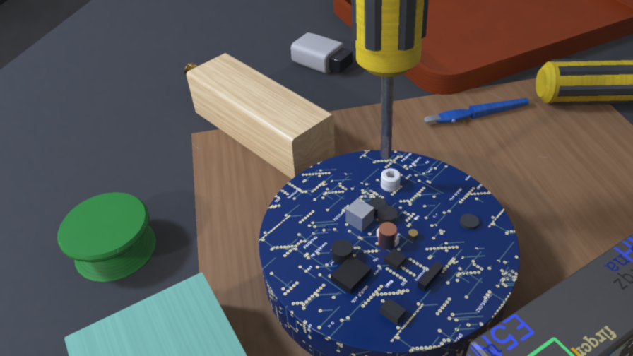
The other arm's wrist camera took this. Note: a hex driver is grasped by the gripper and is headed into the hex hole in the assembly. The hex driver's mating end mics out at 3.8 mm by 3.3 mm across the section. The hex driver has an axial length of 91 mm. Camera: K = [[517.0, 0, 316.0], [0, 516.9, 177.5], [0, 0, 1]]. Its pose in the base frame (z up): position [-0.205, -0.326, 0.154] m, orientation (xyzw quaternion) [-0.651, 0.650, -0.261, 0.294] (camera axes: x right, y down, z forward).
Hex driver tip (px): [385, 156]
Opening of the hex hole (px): [391, 174]
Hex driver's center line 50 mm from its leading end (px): [389, 20]
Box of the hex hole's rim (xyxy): [385, 170, 396, 177]
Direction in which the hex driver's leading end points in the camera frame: [0.07, 0.76, 0.64]
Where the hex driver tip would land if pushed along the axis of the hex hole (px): [384, 175]
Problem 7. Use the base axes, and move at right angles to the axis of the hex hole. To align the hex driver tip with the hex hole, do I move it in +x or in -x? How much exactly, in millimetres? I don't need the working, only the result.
+x, 0.6 mm
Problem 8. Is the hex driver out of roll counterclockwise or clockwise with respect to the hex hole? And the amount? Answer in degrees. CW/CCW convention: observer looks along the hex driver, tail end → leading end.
Can't tell exactly from this view: probably between 20° clockwise and 13° counterclockwise. I'd look again from closer, or from another side.
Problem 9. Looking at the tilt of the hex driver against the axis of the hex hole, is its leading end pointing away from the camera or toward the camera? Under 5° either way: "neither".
neither
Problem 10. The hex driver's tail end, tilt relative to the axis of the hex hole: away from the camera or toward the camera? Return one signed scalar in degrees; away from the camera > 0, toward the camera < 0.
+3
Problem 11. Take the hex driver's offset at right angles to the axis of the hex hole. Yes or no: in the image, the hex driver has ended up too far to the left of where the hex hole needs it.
Yes
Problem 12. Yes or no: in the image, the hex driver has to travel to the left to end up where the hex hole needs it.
No
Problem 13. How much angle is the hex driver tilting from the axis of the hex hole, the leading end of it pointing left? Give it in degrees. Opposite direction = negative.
-2
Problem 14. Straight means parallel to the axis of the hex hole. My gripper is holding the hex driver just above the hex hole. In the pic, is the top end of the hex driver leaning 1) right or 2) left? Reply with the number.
2
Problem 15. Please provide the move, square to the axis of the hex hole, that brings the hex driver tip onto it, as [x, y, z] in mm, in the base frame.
[0.6, -2.4, 0.0]
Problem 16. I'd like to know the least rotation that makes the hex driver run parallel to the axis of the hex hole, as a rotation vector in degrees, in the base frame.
[2, -4, 0]
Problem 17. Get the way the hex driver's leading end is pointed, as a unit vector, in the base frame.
[-0.06, -0.03, -1.00]
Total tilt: 4°
